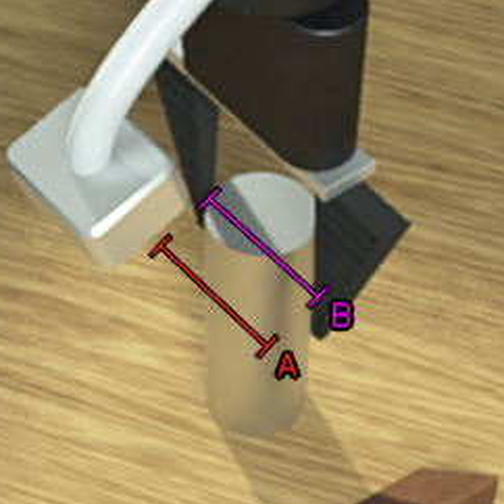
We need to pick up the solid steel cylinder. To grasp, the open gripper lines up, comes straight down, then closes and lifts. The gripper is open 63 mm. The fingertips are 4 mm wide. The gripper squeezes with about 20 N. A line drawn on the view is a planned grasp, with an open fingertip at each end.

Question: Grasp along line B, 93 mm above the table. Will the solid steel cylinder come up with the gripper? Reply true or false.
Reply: true
